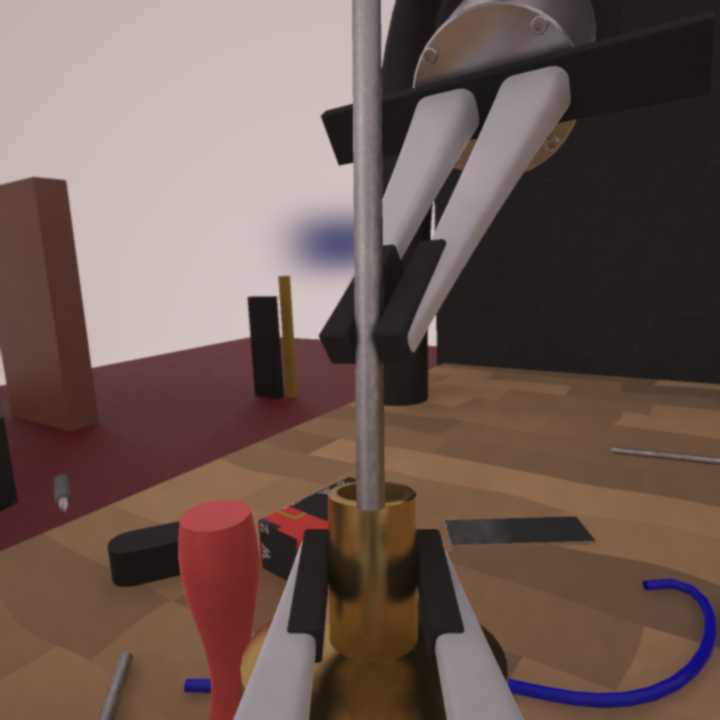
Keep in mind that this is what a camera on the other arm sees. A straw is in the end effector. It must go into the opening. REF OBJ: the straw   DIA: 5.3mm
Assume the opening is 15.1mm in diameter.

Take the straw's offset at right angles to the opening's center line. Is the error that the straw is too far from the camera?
No
